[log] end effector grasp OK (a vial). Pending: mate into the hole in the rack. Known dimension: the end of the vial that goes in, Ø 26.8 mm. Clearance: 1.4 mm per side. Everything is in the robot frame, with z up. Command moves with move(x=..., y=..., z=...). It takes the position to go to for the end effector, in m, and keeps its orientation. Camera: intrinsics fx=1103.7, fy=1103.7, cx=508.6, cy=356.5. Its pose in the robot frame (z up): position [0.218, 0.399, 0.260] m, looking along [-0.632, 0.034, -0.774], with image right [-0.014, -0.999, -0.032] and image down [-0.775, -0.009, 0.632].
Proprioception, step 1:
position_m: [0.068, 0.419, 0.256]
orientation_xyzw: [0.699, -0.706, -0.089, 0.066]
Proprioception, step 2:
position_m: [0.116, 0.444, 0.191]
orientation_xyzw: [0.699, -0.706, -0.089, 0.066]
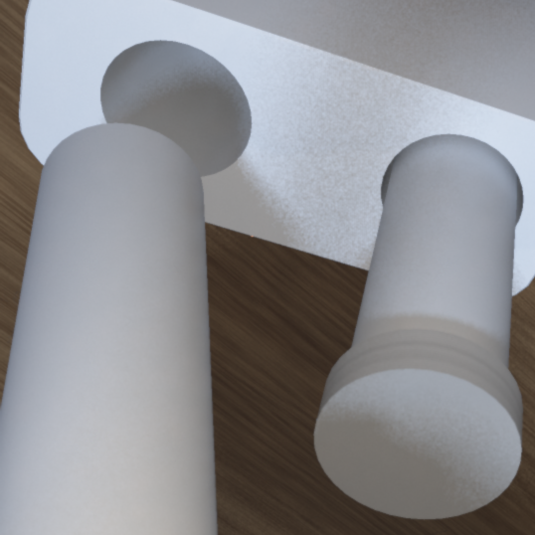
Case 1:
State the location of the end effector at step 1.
[0.068, 0.419, 0.256]

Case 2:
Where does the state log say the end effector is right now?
[0.116, 0.444, 0.191]

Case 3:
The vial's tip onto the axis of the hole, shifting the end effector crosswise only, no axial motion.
move(x=0.115, y=0.444, z=0.191)
